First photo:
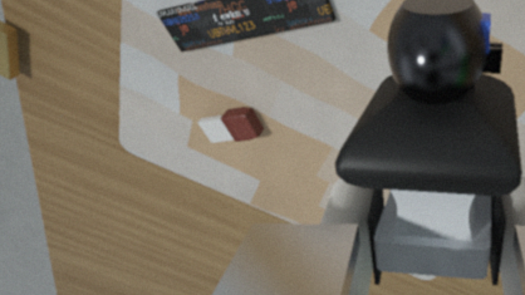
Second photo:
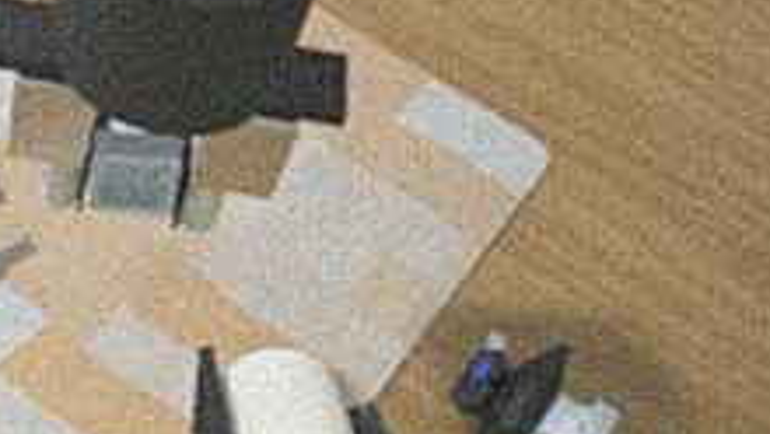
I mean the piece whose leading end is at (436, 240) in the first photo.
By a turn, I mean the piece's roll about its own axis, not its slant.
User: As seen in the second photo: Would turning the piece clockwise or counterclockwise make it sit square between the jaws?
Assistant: clockwise

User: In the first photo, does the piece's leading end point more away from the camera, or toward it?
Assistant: away

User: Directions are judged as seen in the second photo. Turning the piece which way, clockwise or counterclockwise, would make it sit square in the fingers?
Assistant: clockwise
